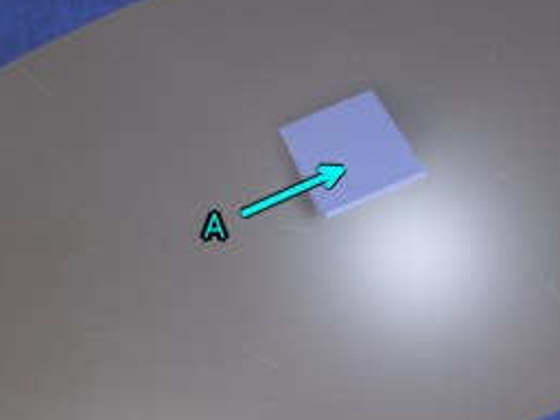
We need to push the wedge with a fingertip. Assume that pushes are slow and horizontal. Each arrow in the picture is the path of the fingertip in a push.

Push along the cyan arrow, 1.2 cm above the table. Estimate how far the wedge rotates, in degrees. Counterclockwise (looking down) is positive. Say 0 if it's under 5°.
0
